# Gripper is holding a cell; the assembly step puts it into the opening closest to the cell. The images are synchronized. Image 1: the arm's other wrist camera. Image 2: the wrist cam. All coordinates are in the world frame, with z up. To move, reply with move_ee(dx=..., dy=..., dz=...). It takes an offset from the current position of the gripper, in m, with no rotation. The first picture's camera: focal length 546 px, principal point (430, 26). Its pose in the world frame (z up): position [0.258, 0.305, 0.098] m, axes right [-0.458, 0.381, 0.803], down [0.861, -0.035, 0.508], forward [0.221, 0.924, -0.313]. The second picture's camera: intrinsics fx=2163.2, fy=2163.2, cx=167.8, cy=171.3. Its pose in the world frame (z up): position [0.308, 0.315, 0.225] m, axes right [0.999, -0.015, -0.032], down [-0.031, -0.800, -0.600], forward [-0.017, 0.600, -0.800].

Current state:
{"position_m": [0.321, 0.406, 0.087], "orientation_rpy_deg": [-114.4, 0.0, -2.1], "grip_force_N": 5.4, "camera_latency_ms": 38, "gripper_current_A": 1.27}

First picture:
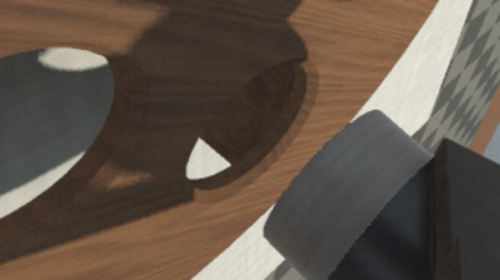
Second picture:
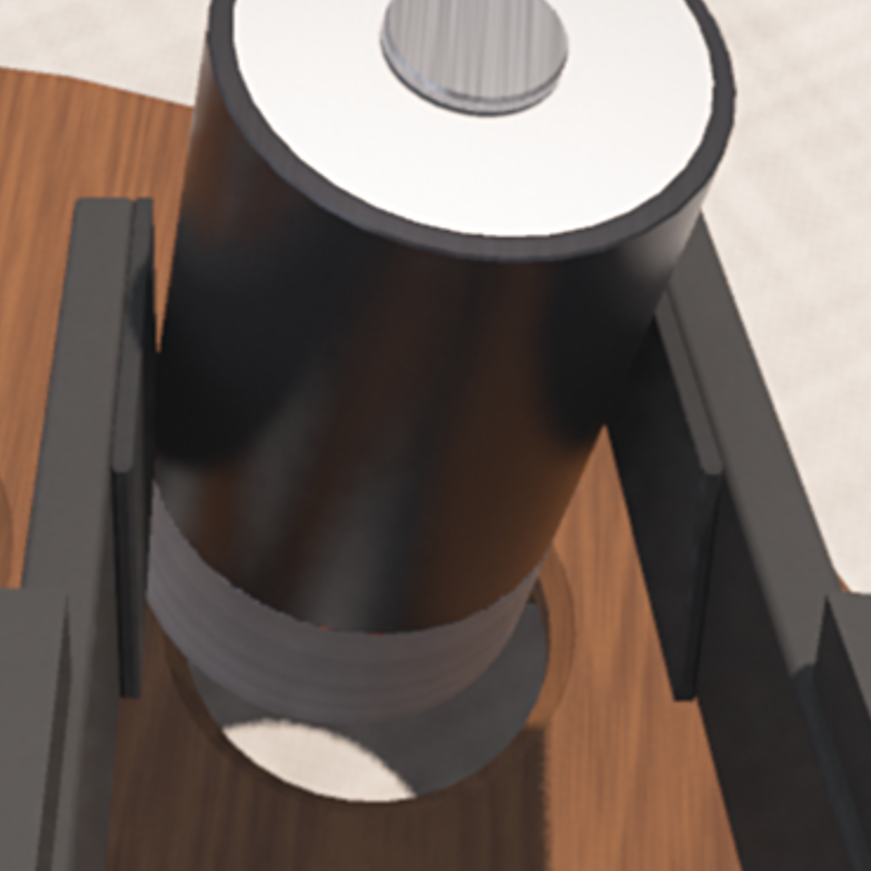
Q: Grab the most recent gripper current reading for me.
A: 1.27 A
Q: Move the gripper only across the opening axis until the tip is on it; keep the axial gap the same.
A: move_ee(dx=0.004, dy=0.003, dz=0.000)
